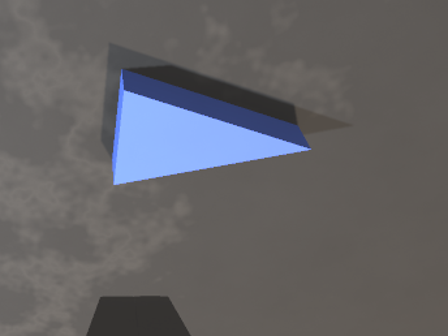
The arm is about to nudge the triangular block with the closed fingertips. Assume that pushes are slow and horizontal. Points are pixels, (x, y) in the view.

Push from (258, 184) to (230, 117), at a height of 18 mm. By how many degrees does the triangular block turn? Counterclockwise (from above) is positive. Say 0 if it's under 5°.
31
